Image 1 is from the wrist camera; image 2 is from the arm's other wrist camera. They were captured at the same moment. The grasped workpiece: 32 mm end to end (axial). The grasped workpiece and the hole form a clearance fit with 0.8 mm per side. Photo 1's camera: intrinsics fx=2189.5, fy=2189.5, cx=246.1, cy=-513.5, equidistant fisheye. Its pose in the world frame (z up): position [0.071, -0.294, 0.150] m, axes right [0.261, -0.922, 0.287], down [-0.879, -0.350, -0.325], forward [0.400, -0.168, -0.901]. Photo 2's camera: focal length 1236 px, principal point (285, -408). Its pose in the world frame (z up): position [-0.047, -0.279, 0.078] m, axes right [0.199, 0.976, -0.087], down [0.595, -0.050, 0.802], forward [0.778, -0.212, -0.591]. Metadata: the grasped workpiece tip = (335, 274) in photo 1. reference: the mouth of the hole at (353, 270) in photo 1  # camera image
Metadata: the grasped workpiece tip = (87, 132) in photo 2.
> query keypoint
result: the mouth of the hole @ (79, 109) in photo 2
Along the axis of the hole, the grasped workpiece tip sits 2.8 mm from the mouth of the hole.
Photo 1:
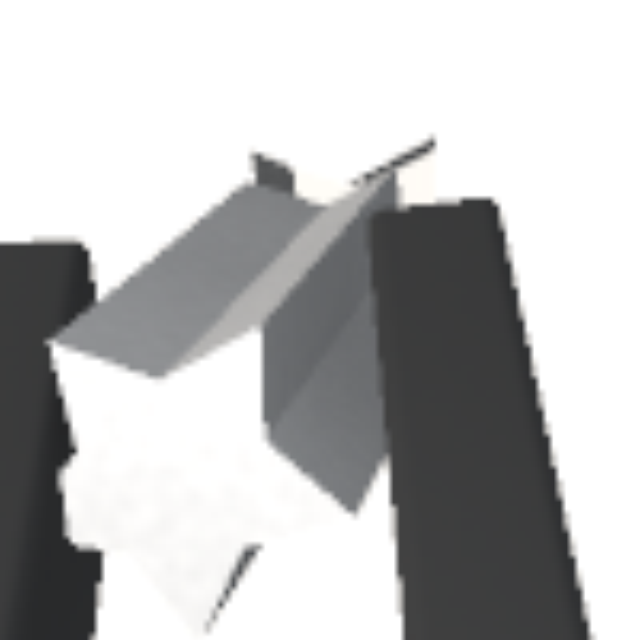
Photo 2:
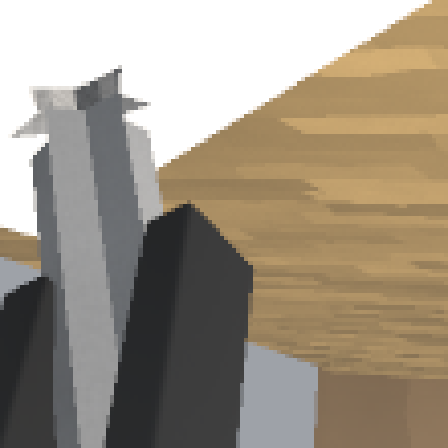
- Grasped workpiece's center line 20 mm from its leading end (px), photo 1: (249, 382)
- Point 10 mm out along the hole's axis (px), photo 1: (332, 280)
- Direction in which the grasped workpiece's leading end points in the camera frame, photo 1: [0.21, 0.13, 0.97]
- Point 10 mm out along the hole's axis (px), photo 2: (95, 205)
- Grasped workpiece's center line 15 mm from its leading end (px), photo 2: (107, 271)
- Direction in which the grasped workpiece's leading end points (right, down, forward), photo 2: [-0.25, -0.48, 0.84]
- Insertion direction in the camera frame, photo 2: [-0.28, -0.62, 0.73]
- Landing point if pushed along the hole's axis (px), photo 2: (83, 106)
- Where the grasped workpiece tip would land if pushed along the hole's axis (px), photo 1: (341, 272)
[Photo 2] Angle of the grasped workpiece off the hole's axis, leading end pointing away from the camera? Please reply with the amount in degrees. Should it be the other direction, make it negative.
10.5
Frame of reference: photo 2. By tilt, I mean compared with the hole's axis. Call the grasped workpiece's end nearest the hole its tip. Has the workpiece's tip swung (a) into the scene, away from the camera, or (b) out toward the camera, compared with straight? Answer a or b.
a
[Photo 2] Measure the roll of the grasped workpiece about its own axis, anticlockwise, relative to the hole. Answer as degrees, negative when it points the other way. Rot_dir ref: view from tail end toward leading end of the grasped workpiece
1.8
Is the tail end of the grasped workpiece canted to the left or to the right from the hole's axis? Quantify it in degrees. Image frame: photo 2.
Left, 1.4°
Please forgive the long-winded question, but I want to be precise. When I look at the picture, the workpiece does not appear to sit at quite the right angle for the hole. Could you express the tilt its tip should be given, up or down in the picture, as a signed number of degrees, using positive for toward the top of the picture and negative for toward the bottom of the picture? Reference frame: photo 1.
-9.8°
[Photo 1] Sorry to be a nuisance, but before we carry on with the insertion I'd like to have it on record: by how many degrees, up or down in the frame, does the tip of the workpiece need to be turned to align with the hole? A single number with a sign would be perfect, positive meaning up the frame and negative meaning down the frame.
-9.8°
